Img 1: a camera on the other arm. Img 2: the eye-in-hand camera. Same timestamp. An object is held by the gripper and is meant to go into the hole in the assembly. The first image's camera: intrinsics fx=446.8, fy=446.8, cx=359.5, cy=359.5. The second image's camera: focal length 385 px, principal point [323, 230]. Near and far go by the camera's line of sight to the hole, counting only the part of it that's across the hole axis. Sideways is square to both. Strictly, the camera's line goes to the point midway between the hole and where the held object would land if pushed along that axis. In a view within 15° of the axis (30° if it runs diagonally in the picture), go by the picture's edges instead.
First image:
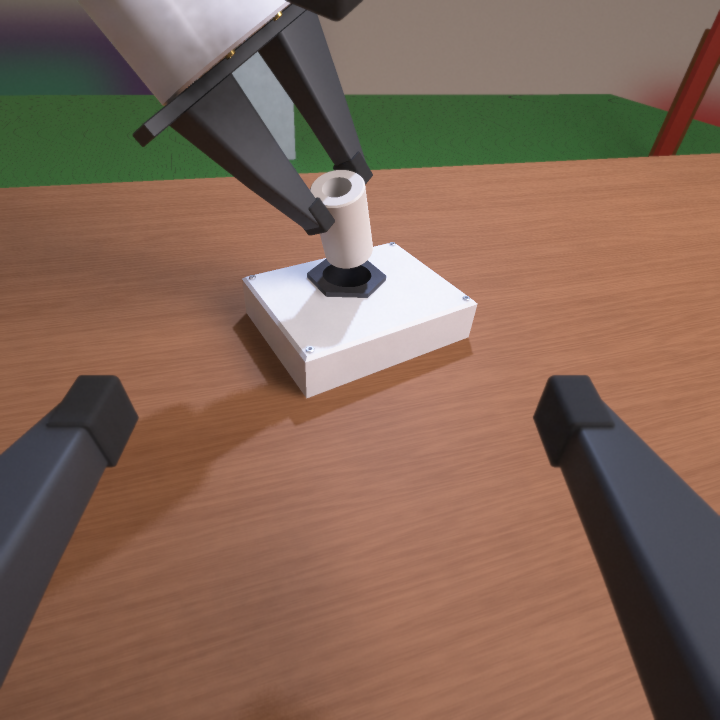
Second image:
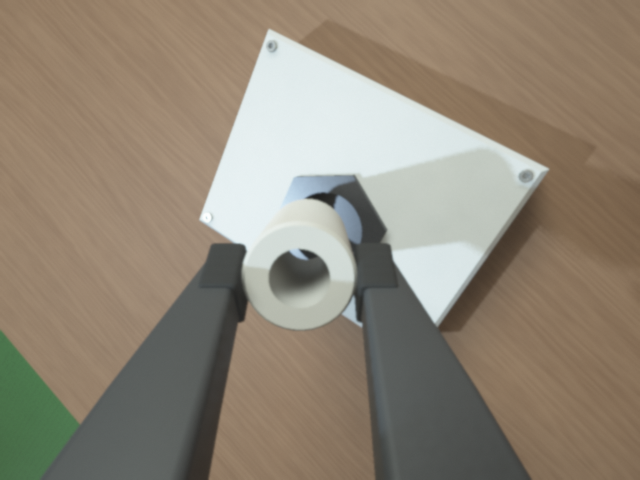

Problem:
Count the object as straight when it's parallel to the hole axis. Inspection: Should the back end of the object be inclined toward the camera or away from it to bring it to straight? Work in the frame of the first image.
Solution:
The back end should be inclined 18.7° away from the camera.

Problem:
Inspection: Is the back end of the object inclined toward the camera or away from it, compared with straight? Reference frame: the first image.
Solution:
The back end is inclined 18.7° toward the camera.

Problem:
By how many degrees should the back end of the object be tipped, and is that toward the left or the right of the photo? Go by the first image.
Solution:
9.6°, toward the right.

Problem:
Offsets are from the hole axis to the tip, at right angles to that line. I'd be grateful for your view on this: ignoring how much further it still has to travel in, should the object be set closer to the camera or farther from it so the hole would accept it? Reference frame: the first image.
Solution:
closer

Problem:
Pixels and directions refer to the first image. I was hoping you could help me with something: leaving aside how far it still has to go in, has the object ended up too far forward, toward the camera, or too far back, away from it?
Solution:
back

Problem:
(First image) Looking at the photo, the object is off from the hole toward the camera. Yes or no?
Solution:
No
